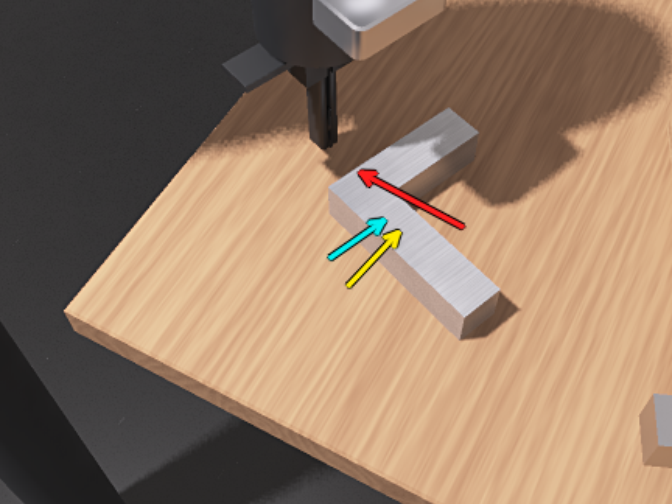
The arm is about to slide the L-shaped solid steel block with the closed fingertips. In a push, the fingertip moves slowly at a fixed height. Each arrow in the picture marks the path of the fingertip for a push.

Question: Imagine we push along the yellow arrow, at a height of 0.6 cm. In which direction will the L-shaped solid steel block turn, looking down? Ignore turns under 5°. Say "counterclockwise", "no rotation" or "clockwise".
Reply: no rotation
